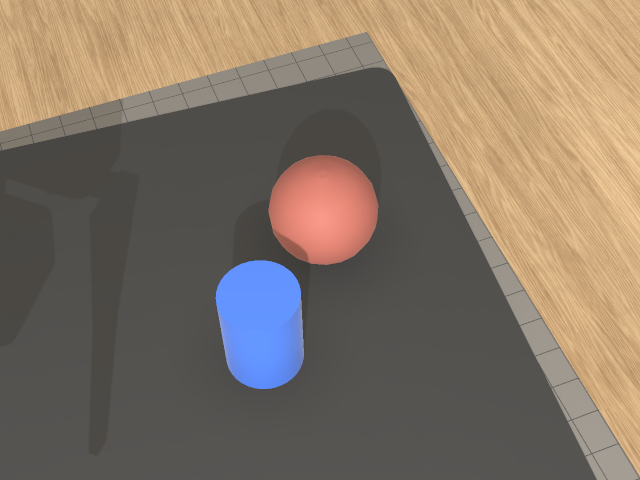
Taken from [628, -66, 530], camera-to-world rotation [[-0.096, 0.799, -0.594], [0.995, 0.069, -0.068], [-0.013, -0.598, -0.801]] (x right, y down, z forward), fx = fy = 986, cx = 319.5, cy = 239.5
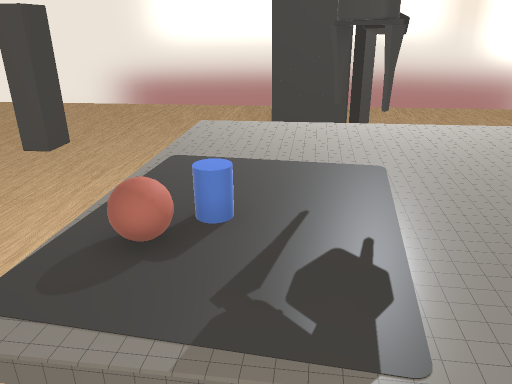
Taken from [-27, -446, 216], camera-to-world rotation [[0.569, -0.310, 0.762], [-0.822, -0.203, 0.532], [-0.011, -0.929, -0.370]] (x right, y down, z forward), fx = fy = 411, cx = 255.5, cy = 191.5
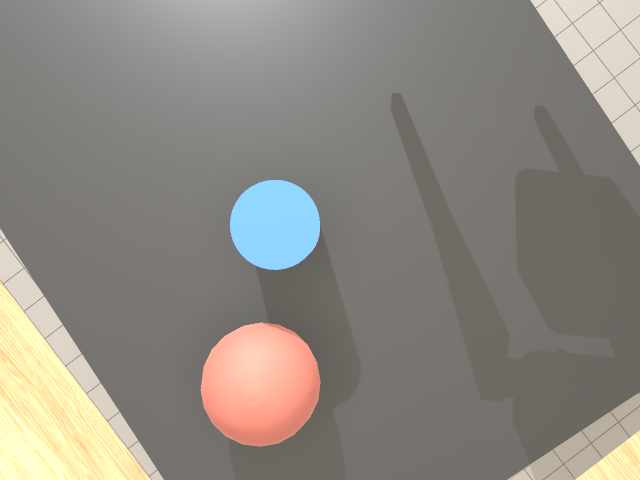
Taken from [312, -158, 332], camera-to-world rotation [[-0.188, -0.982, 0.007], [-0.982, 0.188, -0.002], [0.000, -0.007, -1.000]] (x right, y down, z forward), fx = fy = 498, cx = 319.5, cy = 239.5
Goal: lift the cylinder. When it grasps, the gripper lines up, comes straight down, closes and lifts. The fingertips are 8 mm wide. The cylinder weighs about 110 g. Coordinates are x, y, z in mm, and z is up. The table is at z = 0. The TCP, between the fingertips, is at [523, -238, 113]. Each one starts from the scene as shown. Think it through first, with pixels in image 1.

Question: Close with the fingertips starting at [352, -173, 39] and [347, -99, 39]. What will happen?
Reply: Open fingertips: [190, 354] and [321, 356]
Their height above the table: 39 mm
Way in: clear.
The fingers overlap it by 27 mm from their tips.
They meet a corner or a slope.
That's too steep for friction to hold.
Answer: It slips out as the fingers close.

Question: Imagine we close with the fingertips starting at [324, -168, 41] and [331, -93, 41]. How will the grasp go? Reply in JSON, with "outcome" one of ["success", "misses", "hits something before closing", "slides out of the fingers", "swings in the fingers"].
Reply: Open fingertips: [208, 311] and [333, 331]
Their height above the table: 41 mm
Way in: clear.
The fingers overlap it by 26 mm from their tips.
Width at the pads: 47 mm
Once gripped, the pads press on it head-on.
Weight: about 110 g
Center of mass: [261, 326], 1 mm horizontally from the middle of where it's gripped
The pads can hold that.
Answer: {"outcome": "success"}

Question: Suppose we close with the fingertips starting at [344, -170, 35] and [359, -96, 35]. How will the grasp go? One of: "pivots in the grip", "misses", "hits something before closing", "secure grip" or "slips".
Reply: Open fingertips: [200, 346] and [324, 379]
Their height above the table: 35 mm
Way in: clear.
The fingers overlap it by 32 mm from their tips.
They meet a corner or a slope.
That's too steep for friction to hold.
Answer: slips

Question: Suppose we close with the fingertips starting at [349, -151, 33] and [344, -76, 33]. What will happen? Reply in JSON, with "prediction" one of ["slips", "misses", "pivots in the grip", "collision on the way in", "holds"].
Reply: Open fingertips: [231, 357] and [361, 360]
Their height above the table: 33 mm
Way in: a finger hits the cylinder at [226, 321].
Answer: {"prediction": "collision on the way in"}
